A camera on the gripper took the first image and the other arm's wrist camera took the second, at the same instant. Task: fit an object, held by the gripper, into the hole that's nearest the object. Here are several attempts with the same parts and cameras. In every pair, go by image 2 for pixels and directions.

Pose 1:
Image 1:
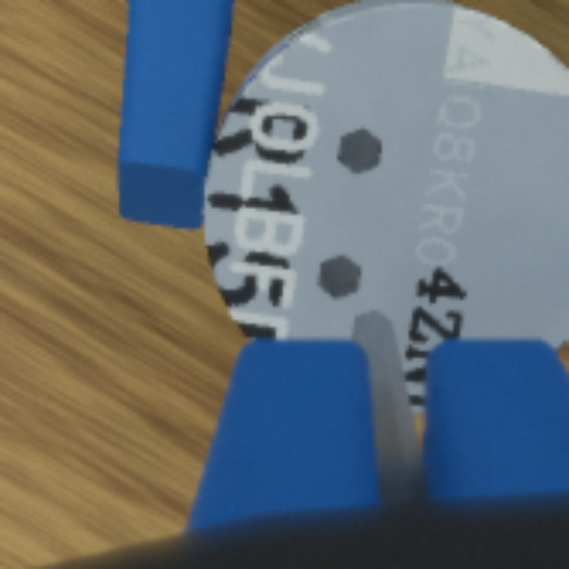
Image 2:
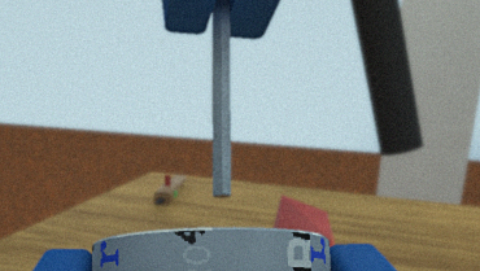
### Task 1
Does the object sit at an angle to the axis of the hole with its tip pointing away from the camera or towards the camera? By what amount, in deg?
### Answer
0°
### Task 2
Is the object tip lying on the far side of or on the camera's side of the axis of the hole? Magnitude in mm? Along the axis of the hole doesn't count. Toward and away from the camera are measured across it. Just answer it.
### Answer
2.0 mm to the far side
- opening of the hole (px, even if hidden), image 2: (239, 248)
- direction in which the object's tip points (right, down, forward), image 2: [0.00, 0.99, -0.12]

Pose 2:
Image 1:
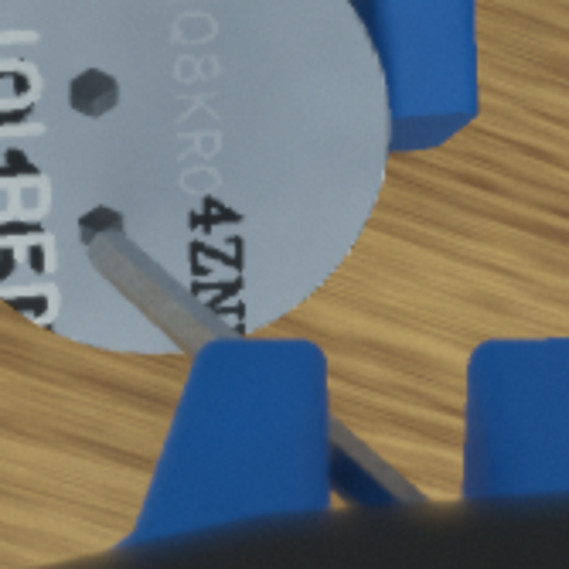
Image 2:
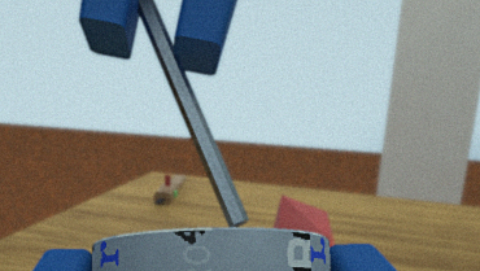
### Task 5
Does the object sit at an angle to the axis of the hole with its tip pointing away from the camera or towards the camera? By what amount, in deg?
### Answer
2° towards
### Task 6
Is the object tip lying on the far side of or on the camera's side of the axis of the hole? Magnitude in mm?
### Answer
0.0 mm
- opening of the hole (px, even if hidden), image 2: (239, 248)
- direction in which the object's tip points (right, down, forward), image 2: [0.37, 0.91, -0.18]
